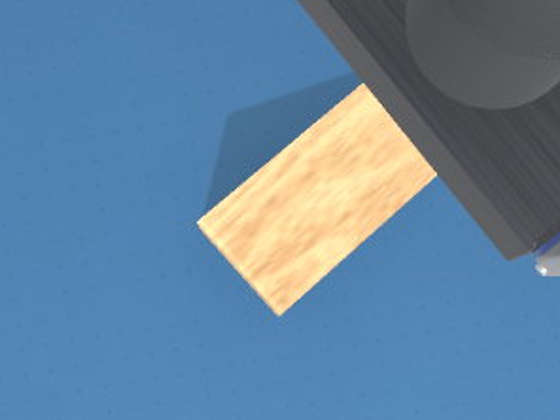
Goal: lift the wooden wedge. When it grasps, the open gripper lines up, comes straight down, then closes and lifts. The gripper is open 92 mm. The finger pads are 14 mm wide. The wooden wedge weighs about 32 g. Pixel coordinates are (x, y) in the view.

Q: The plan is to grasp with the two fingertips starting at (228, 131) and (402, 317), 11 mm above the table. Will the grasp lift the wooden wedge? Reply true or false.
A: true
